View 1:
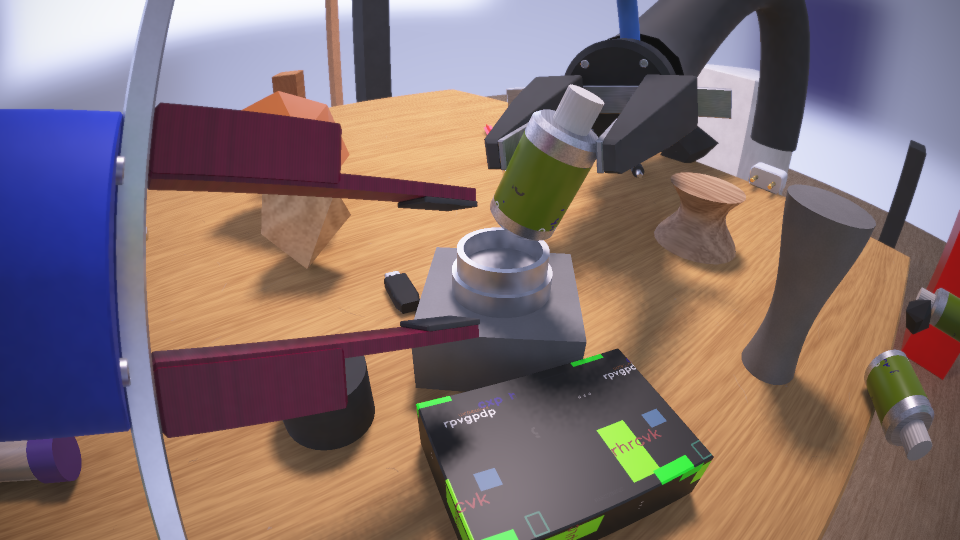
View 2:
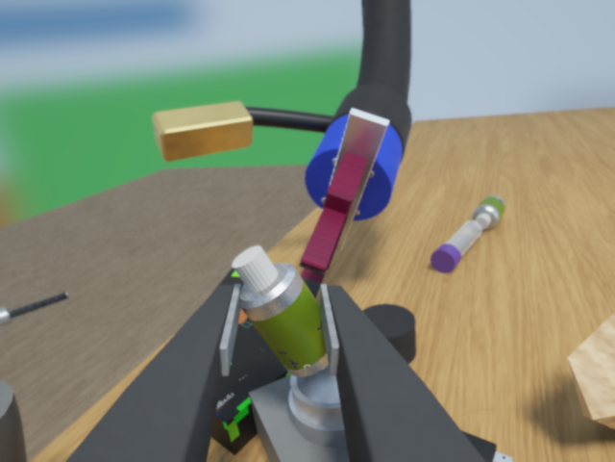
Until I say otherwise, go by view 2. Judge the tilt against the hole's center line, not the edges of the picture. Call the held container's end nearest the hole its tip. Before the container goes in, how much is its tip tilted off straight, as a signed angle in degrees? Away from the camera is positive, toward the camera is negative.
+2°
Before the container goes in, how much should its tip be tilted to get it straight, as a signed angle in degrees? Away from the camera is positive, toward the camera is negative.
-2°
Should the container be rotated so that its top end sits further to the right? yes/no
yes
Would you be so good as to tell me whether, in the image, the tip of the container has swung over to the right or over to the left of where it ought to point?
It has swung 22° over to the right.
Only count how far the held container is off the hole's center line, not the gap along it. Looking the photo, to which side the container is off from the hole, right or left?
Left
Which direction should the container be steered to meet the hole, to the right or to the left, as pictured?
It should be steered to the right.
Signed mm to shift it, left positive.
-5.8 mm
